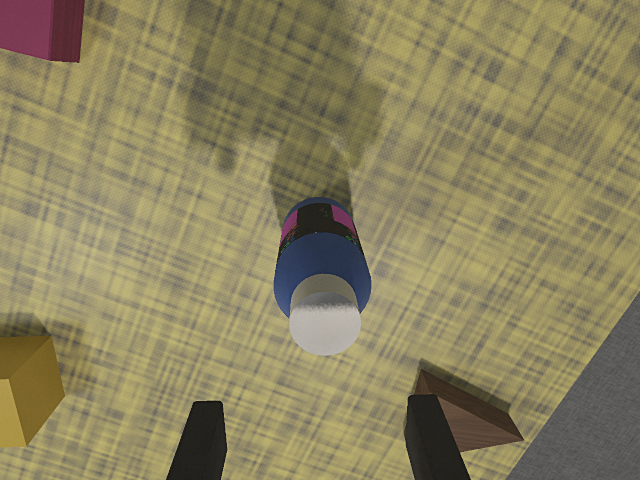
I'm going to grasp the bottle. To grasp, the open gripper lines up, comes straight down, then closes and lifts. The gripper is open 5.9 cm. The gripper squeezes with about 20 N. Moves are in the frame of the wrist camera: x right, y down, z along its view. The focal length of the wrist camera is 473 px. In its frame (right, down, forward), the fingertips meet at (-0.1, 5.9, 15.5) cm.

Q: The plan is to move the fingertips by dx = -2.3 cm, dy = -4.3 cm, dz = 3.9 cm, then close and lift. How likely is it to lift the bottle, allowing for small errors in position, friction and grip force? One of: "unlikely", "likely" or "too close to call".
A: unlikely

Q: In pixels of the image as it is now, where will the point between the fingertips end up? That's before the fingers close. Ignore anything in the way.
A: (261, 279)

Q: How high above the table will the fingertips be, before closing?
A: 10.1 cm

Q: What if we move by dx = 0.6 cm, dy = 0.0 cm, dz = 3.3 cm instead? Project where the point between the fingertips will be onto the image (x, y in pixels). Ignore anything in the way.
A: (332, 389)

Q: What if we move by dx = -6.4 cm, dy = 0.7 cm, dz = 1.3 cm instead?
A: (135, 426)

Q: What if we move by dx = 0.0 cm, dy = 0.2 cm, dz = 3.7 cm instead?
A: (316, 391)
